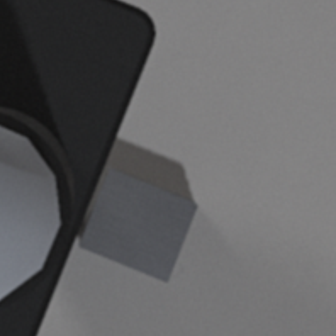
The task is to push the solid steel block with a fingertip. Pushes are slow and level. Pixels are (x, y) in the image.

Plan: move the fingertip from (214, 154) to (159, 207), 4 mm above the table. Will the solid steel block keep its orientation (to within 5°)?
No
